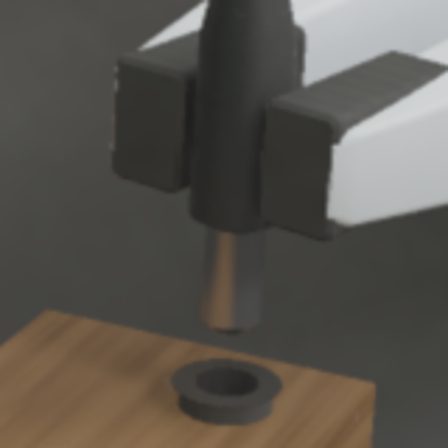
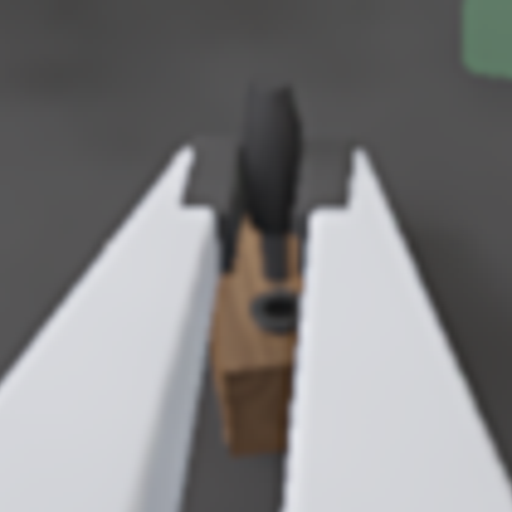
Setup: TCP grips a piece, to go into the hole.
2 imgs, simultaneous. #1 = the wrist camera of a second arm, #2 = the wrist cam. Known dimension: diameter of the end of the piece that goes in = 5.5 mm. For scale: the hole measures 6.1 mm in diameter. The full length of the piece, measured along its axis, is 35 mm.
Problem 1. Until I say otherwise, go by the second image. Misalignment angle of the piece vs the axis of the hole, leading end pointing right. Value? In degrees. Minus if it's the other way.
0
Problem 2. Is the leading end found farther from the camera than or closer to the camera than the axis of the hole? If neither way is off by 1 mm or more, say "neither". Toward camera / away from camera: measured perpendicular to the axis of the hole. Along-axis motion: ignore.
neither
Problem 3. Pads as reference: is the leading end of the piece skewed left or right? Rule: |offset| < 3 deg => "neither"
neither
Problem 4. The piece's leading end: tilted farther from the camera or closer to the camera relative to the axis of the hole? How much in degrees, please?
0 deg
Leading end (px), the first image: (229, 325)
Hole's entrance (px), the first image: (226, 382)
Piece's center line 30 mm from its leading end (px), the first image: (249, 12)
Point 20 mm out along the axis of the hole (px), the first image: (239, 180)
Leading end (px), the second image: (278, 278)
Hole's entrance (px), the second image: (280, 307)
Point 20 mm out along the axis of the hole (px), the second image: (274, 204)
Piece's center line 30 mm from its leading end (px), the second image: (270, 112)
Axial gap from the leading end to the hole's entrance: 5.8 mm
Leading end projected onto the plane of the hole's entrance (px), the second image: (280, 307)
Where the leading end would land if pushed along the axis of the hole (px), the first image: (226, 383)
